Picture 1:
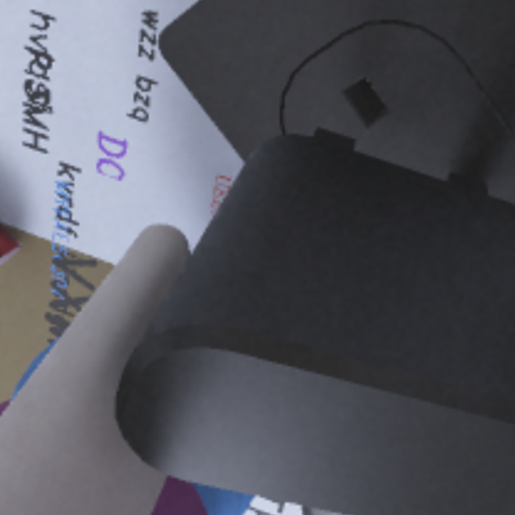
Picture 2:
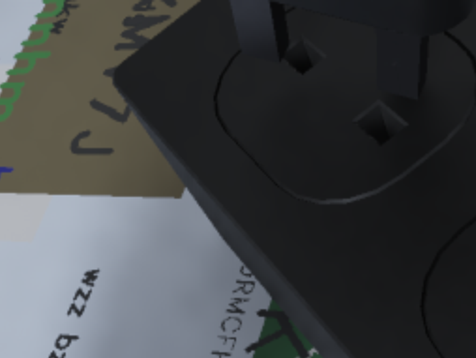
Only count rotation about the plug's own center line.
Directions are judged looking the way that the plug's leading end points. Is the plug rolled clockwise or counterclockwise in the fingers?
clockwise
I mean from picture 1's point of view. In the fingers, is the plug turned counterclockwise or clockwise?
clockwise
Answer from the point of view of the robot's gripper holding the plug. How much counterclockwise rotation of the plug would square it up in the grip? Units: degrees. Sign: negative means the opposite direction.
23
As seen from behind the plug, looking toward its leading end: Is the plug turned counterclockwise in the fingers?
no
